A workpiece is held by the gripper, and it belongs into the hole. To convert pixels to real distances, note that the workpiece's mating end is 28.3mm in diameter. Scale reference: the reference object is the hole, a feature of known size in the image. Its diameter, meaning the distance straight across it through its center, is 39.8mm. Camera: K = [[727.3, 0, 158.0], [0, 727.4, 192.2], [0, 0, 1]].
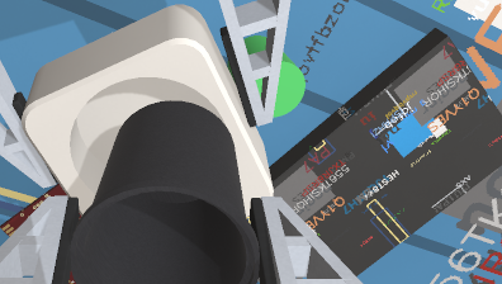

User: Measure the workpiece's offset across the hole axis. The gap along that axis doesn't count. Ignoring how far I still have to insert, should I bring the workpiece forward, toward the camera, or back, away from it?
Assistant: I should bring it back.

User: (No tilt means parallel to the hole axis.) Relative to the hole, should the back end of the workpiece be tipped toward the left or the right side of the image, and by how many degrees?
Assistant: Toward the right side, 3 degrees

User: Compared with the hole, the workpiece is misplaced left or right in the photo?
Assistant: Right

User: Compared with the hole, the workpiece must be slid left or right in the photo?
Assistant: Left

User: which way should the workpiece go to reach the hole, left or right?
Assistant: left
